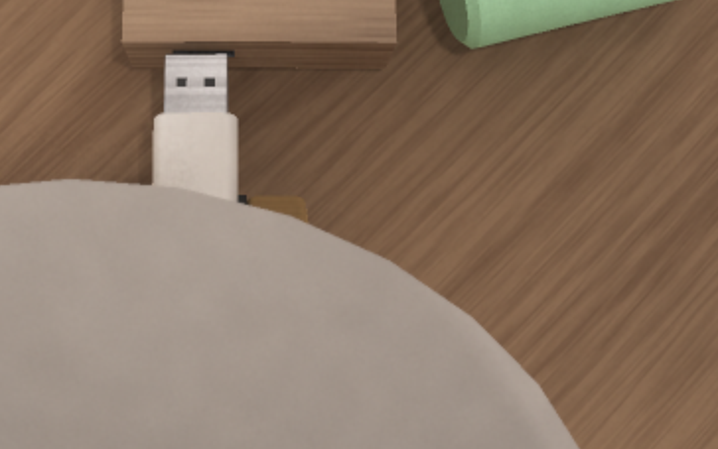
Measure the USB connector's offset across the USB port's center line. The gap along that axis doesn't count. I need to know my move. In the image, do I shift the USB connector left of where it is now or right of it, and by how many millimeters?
Right of it, 1.3 mm

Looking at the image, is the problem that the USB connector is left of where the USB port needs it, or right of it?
It's left of it.

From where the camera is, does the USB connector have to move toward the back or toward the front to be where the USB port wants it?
back
